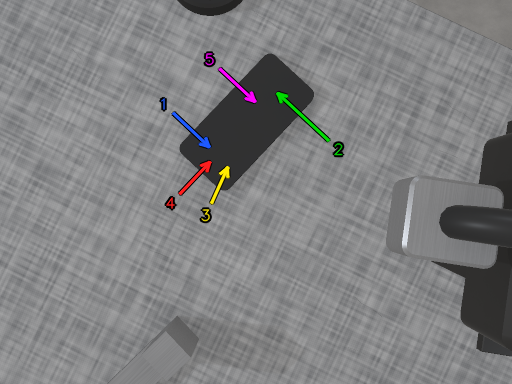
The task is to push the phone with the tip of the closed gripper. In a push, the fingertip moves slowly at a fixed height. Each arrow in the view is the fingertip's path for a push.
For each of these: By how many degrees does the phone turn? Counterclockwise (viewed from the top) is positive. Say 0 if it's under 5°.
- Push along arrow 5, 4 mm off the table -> -20
